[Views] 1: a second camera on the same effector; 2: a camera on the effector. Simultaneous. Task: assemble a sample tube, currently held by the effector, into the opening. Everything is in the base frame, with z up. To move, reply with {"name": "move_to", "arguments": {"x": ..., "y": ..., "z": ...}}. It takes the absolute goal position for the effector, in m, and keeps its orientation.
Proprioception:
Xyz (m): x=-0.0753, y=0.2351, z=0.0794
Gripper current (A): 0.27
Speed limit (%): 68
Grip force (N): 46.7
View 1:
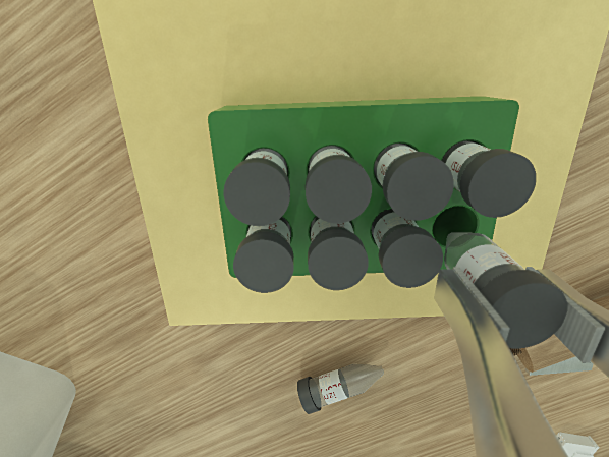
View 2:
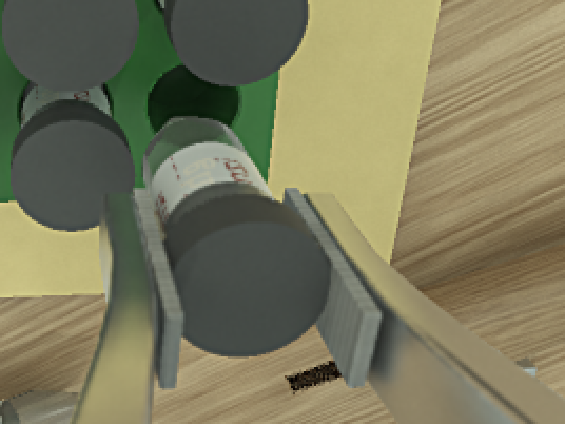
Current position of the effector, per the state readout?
x=-0.0753, y=0.2351, z=0.0794
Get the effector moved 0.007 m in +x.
{"name": "move_to", "arguments": {"x": -0.0683, "y": 0.2351, "z": 0.0794}}
